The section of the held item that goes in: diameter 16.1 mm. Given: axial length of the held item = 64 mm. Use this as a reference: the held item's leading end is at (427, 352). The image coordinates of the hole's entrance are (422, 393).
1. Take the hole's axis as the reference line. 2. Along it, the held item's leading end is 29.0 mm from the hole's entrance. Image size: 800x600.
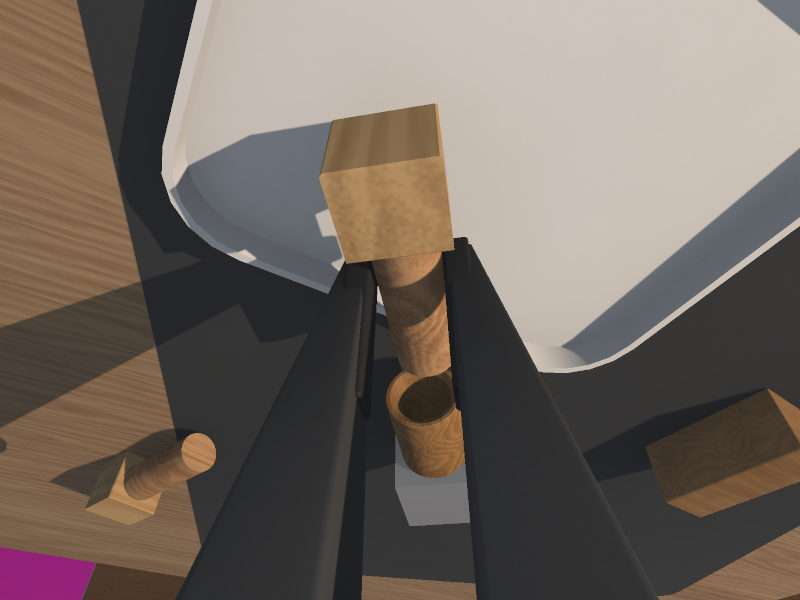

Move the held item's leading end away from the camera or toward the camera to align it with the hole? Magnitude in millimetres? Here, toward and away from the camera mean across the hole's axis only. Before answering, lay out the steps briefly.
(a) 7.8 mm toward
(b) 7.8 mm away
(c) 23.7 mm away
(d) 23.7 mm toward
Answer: Tip at (427, 352), hole at (422, 393)
Gap along the axis ≈ 29.0 mm
Pushed straight in, it lands at (438, 411)
Its miss has a component of 20.6 px toward the camera
Scale that way ≈ 2.64 px/mm
Offset = 20.6 / 2.64 = 7.8 mm
Answer: b
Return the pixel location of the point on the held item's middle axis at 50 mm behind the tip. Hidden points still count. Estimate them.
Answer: (395, 199)
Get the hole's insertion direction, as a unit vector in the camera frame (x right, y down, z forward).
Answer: [0.16, 0.70, 0.69]
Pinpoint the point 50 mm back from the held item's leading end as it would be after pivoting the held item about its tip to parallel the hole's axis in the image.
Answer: (396, 200)
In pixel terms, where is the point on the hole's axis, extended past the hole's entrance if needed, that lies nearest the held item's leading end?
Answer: (409, 335)
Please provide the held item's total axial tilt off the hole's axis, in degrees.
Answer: 0°
